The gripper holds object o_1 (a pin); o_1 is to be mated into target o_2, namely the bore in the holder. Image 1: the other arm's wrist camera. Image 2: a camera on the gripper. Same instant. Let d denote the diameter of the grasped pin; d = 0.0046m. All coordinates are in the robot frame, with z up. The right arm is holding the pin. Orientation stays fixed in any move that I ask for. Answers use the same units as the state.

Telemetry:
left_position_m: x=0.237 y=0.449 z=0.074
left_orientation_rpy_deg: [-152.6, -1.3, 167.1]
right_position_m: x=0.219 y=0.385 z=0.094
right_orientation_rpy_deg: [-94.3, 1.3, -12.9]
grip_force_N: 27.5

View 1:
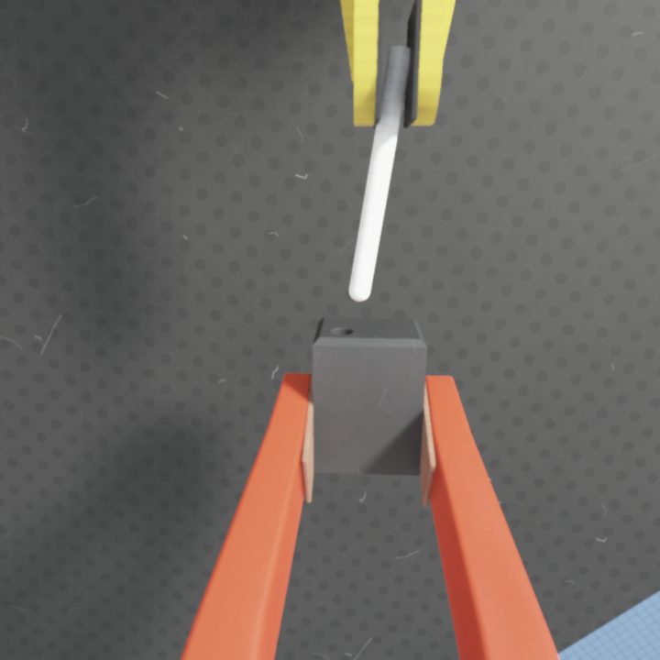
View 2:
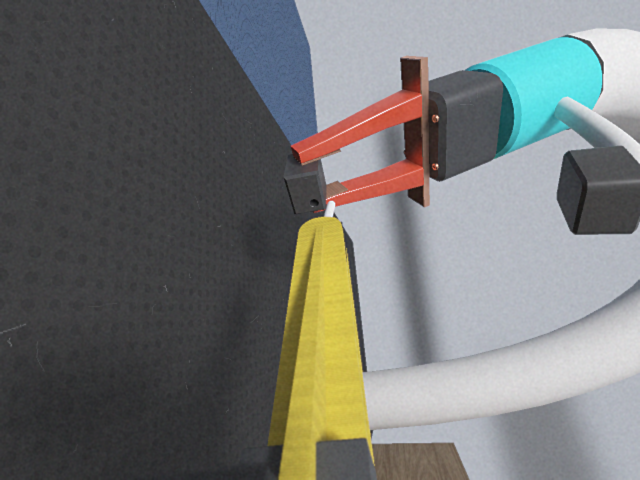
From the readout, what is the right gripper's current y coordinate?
0.385
